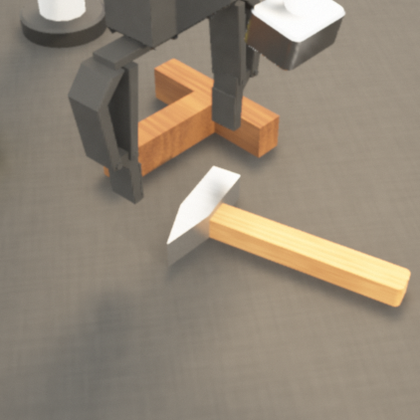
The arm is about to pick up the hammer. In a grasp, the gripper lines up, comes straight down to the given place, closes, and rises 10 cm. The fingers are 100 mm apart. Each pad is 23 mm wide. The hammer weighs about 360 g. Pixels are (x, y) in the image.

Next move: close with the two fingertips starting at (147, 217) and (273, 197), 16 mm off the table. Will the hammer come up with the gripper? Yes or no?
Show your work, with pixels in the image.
Way in: clear.
The fingers overlap it by 8 mm from their tips.
Width at the pads: 50 mm
Once gripped, the pads press on it about 30° from head-on.
Weight: about 360 g
Center of mass: (213, 213), 5 mm horizontally from the middle of where it's gripped
The pads can hold that.
Answer: Yes
